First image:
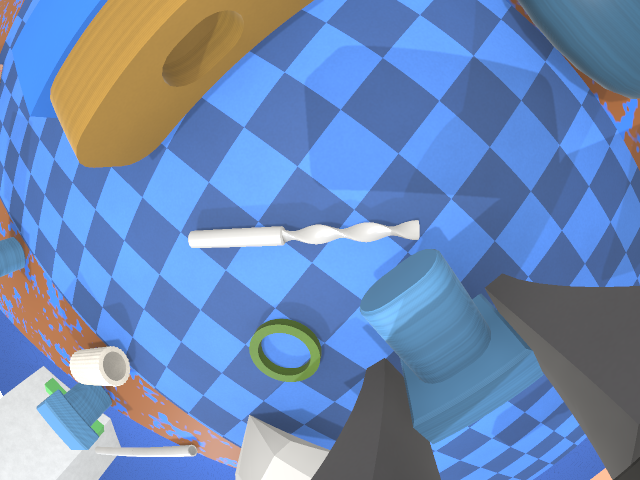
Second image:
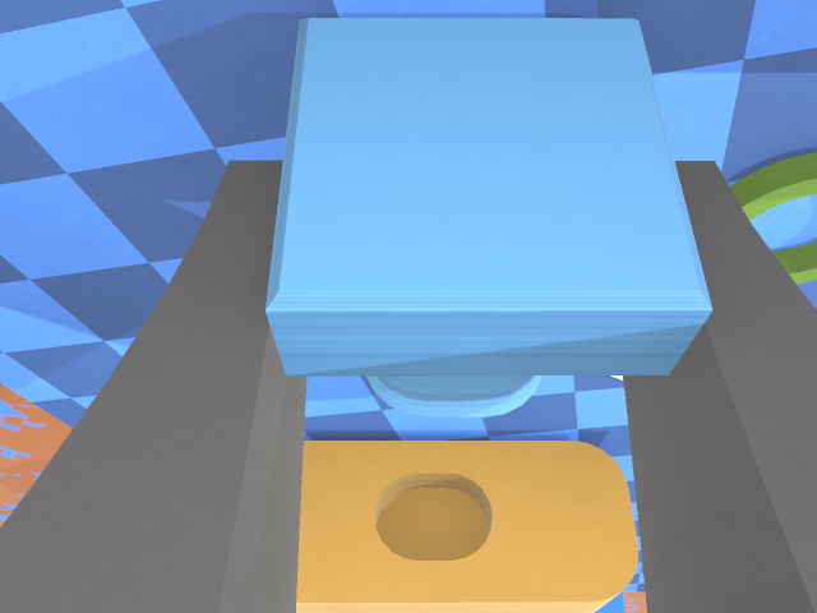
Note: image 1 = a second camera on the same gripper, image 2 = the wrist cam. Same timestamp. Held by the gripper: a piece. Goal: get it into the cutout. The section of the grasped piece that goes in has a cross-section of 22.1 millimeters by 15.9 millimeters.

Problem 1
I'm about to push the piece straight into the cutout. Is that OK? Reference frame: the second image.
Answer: Yes. It's lined up and straight, so guide it straight in.
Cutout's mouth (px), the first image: (203, 49)
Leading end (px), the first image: (397, 279)
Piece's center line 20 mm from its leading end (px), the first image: (442, 337)
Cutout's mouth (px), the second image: (433, 515)
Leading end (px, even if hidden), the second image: (453, 359)
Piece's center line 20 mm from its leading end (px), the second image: (463, 267)
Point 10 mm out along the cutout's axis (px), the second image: (435, 500)
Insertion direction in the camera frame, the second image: [0.00, 0.53, 0.85]
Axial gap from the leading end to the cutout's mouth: 70 mm
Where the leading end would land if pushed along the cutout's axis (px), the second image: (434, 517)
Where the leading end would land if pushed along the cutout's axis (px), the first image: (202, 50)
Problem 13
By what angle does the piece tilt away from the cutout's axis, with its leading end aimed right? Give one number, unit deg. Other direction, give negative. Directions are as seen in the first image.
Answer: -0.1
